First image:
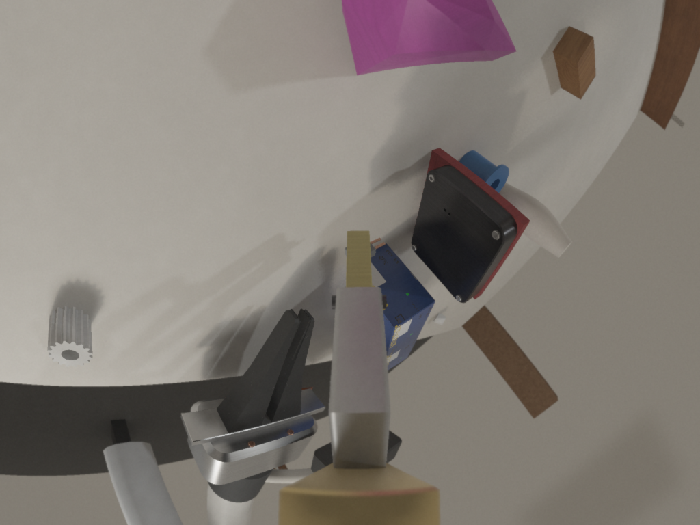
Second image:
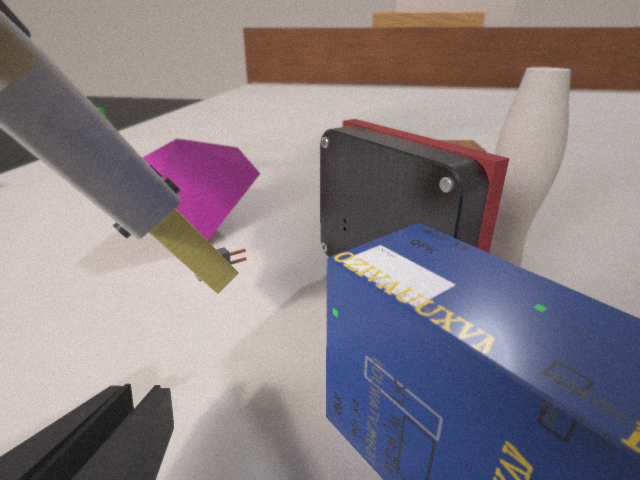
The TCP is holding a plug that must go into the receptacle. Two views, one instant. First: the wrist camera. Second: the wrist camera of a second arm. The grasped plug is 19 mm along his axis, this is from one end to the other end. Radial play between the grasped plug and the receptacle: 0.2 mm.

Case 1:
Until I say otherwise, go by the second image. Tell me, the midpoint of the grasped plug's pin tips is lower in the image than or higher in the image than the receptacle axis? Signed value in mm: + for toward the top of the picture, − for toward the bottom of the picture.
0.4

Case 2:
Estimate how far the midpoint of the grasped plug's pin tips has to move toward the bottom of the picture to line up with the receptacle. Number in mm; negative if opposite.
0.4

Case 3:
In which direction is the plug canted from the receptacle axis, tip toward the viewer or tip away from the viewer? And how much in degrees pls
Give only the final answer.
1° toward

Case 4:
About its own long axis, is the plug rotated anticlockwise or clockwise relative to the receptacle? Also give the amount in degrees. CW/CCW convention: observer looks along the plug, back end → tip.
Can't tell exactly from this view: somewhere between 2° clockwise and 27° anticlockwise. I'd look again from closer, or from another side.

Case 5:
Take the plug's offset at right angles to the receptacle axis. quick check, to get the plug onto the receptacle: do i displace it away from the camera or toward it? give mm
toward the camera, 1.4 mm
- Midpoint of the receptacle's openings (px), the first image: (447, 212)
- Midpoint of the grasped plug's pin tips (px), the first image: (382, 241)
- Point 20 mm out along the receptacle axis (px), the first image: (420, 225)
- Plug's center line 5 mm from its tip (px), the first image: (373, 245)
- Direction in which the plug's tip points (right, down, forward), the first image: [0.85, -0.42, 0.32]
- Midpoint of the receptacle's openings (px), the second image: (344, 225)
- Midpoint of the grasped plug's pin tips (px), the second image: (245, 254)
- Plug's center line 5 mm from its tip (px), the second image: (232, 258)
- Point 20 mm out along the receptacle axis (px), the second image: (304, 237)
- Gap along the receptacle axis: 44.5 mm
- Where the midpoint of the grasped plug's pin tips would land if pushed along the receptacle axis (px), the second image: (342, 224)
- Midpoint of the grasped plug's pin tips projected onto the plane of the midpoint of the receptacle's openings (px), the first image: (447, 210)

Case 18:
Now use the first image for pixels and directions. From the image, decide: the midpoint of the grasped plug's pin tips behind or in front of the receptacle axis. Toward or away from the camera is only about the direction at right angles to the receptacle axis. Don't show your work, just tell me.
In front

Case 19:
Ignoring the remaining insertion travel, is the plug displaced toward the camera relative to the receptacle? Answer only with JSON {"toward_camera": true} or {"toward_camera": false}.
{"toward_camera": true}

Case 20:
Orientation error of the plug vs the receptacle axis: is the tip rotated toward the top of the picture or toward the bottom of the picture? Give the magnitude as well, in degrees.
0°

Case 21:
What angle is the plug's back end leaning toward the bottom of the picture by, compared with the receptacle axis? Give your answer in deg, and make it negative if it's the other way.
0
